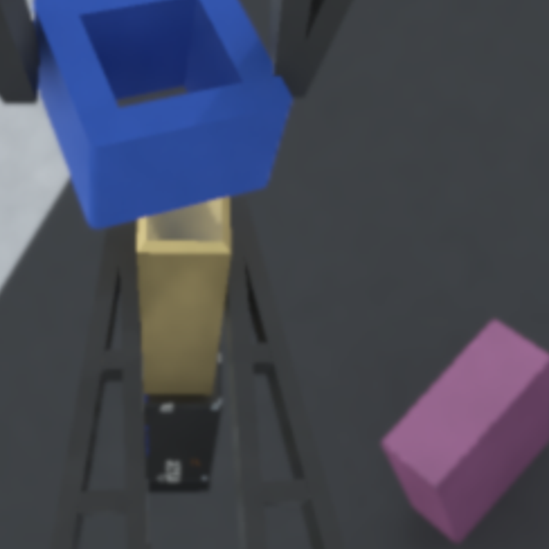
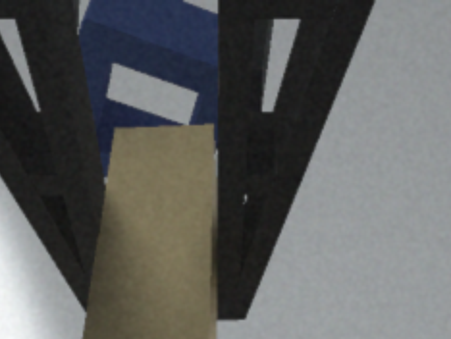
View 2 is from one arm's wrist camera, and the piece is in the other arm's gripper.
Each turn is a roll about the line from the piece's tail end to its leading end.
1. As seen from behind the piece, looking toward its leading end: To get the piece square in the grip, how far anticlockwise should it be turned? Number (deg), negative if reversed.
-20
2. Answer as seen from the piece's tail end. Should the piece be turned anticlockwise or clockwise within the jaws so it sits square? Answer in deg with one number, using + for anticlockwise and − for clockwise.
-20
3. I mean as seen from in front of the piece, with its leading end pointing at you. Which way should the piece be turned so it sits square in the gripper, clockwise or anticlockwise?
Anticlockwise
